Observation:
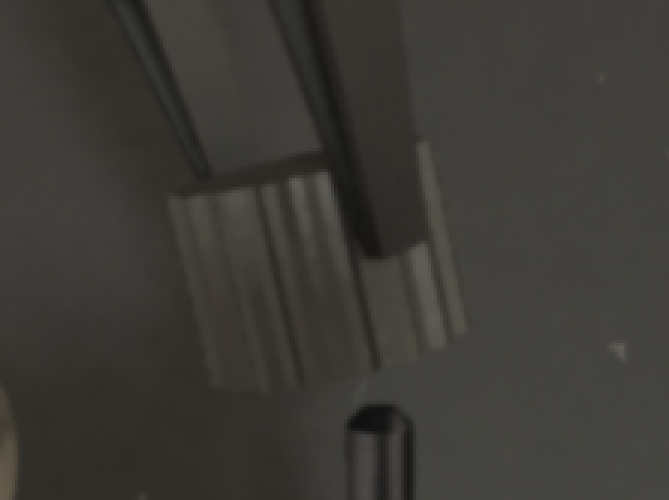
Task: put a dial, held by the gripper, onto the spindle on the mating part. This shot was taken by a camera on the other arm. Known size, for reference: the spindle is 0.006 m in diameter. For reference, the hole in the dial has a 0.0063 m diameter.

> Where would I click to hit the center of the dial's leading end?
(339, 349)

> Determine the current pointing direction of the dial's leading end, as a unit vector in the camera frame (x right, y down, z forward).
[0.22, 0.96, 0.17]

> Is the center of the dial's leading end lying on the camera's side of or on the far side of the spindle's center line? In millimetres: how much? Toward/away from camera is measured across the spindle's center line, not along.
1.3 mm to the far side

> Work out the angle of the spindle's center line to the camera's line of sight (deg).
74

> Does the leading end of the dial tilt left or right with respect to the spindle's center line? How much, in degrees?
11° right

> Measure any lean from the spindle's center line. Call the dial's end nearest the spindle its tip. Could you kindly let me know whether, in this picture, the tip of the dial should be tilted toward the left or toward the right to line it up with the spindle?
The tip should be tilted toward the left.

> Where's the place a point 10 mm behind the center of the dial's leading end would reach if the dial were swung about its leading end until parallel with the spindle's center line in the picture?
(335, 236)

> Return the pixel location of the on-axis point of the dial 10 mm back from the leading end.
(314, 239)

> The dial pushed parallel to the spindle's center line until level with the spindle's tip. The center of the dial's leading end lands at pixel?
(340, 404)

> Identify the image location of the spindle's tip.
(378, 407)

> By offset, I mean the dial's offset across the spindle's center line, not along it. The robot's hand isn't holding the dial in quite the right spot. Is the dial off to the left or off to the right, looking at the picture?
It's off to the left.

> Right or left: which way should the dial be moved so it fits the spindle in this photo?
right

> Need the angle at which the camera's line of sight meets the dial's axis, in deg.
78
